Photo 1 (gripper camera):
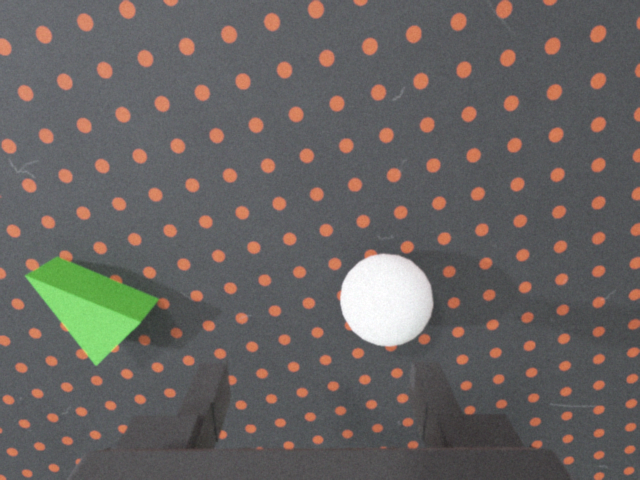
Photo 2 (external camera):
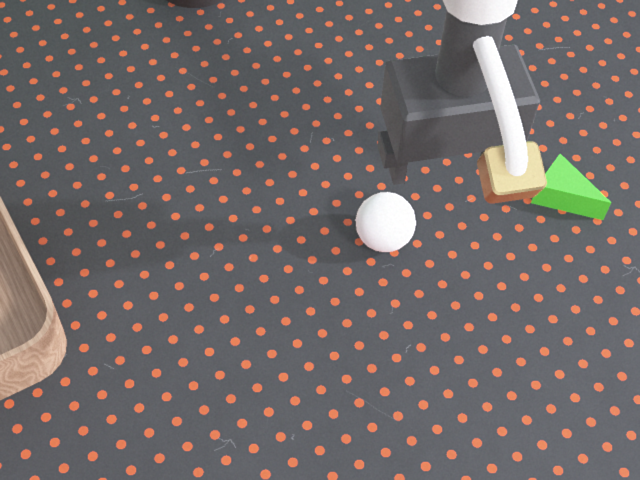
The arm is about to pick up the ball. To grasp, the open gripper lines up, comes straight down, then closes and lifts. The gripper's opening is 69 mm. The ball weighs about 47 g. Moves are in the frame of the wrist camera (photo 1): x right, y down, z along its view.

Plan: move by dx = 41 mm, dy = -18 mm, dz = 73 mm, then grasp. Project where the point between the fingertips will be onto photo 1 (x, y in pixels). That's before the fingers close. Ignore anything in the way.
[390, 301]

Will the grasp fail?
No.

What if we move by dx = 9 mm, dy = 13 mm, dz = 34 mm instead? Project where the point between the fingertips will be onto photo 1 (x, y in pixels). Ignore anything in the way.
[338, 379]

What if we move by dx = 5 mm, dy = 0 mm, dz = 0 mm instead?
[332, 378]

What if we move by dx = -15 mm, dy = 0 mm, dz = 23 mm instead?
[286, 360]

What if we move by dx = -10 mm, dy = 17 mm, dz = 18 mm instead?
[296, 403]

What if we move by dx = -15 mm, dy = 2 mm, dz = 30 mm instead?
[286, 358]

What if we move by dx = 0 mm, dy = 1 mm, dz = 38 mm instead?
[319, 352]

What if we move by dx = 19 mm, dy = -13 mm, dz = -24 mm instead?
[379, 365]

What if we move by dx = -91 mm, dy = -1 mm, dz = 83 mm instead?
[168, 327]
